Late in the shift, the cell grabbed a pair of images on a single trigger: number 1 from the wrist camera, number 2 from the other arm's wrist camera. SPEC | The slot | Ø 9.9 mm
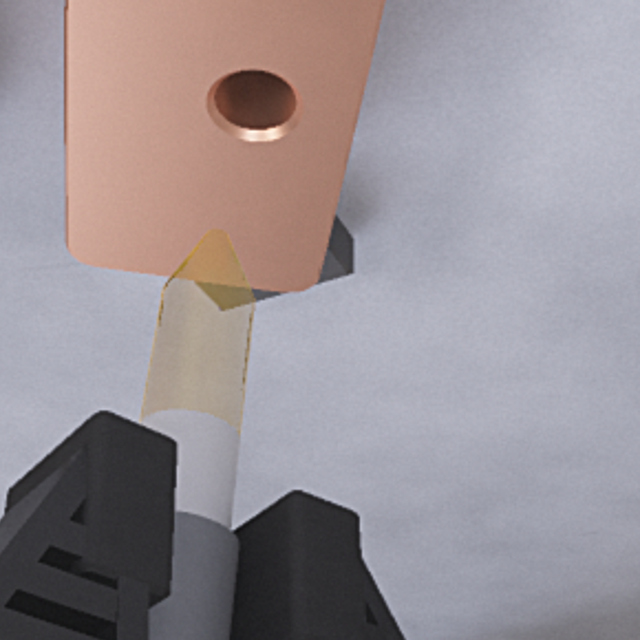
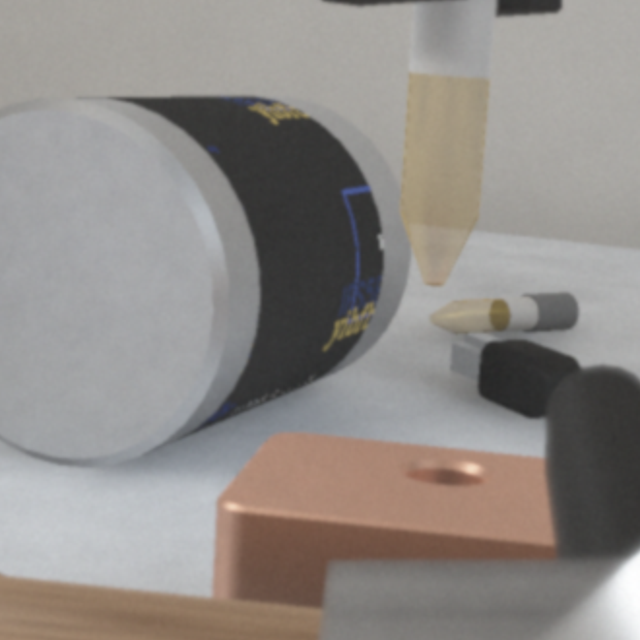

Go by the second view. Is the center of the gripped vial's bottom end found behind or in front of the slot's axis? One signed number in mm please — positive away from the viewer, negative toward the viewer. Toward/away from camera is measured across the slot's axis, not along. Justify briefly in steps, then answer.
The second view: leading end at [434, 284], slot at [445, 472]
The first view: leading end at [217, 235], slot at [254, 106]
Let g be the gap along the axis, d the offset away from the second view's camera, and s the offset to the right in the second view
s ≈ -3.3 mm
In the second view it looks 22.1 mm out along the axis: 0.96 g + 0.27 d = 22.1
In the first view it looks -2.3 mm across the axis (right is positive): 1.0 d + 0.05 s = -2.3
Solving: g = 23.6 mm, d = -2.1 mm
Answer: -2.1
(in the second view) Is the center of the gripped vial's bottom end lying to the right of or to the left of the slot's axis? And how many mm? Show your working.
Leading end at [434, 284], slot at [445, 472]
Gap along the axis ≈ 23.5 mm
Pushed straight in, it lands at [418, 474]
Its miss has a component of 26.9 px to the left
Scale that way ≈ 8.13 px/mm
Offset = 26.9 / 8.13 = 3.3 mm
Answer: 3.3 mm left
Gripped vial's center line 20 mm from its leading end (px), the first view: [194, 397]
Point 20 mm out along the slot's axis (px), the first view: [240, 232]
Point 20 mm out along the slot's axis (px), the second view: [459, 312]
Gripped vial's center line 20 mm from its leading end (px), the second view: [446, 113]
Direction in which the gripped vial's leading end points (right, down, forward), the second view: [-0.07, 0.97, 0.25]
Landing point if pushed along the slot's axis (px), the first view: [237, 84]
